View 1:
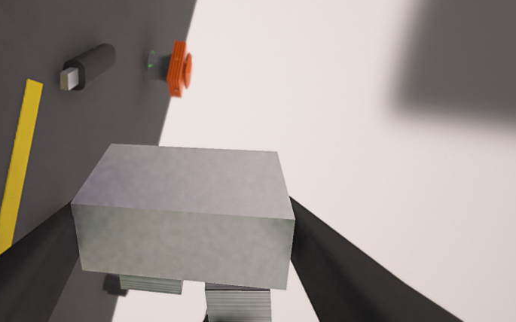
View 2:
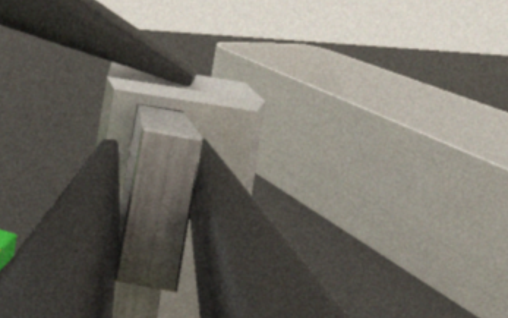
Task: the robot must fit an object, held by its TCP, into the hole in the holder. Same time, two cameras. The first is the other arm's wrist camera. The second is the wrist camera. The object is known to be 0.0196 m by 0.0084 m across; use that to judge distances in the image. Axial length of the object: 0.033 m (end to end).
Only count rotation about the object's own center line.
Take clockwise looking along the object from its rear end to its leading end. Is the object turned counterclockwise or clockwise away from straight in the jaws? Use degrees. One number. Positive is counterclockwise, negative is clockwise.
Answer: -11
